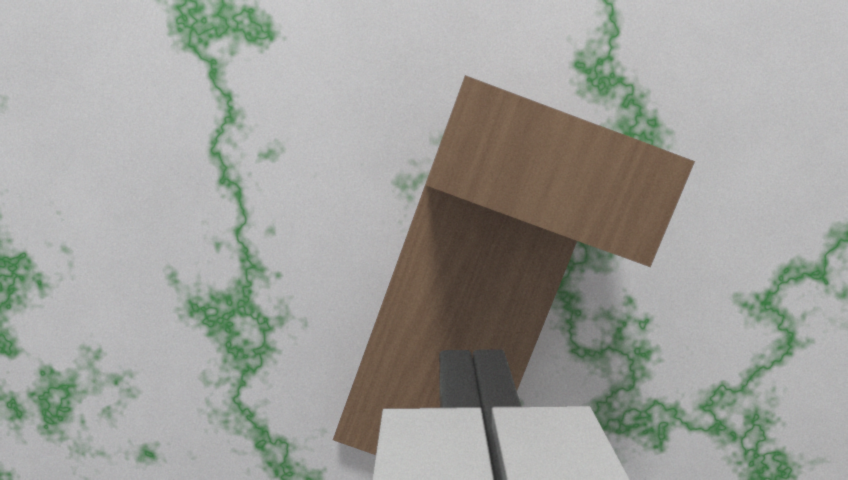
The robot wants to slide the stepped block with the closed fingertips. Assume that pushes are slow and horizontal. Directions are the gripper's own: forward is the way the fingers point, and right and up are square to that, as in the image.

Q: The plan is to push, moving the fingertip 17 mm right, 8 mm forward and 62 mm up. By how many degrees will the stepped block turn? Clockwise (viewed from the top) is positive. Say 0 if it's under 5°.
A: 0
